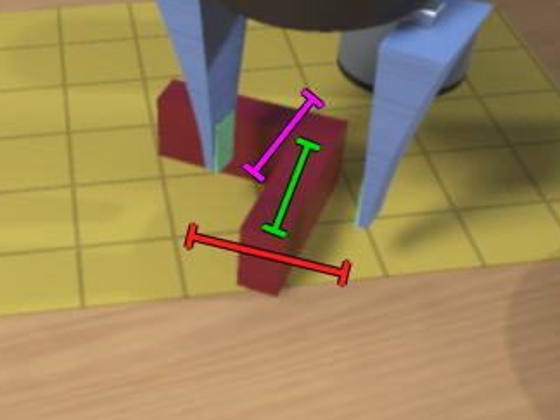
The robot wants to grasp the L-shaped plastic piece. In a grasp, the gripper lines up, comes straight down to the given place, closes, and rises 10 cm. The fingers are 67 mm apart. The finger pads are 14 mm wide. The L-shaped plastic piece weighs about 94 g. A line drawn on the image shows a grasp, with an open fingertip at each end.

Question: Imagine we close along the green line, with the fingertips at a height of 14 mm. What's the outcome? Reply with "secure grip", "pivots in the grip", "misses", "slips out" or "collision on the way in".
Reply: collision on the way in
